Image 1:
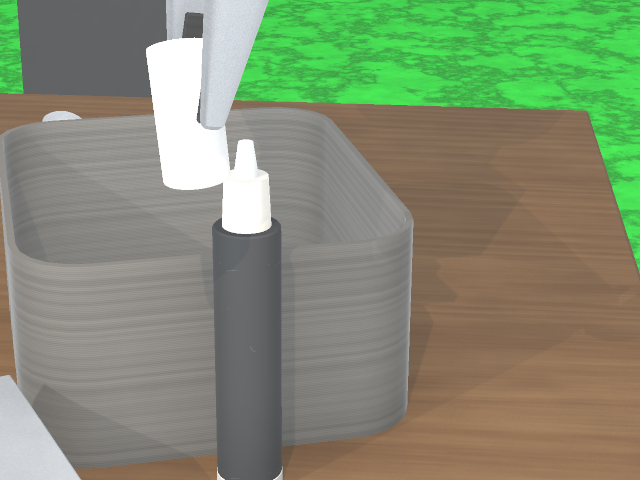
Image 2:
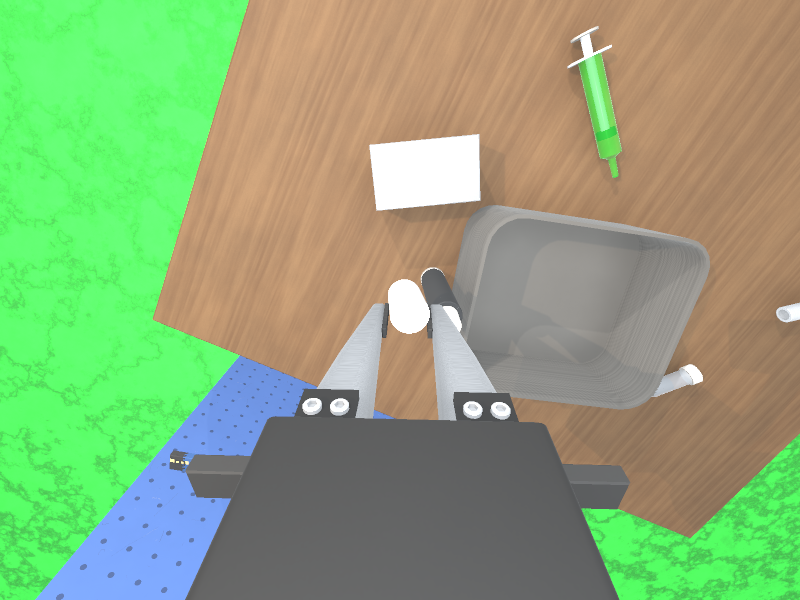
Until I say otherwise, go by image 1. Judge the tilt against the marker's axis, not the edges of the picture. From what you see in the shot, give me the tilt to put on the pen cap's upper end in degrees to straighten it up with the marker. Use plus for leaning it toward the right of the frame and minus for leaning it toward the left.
5°
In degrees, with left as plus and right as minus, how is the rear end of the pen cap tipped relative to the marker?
+5°
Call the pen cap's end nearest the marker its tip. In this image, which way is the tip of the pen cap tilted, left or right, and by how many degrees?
Right, 5 degrees
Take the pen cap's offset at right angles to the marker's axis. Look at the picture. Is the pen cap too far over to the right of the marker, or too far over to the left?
left
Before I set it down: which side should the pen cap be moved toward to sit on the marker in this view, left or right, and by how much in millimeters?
Right, 14.4 millimeters
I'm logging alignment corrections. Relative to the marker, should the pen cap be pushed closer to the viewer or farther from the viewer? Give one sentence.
It should be pushed farther from the viewer.
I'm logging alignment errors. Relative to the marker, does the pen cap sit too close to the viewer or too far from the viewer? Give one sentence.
It sits too close to the viewer.
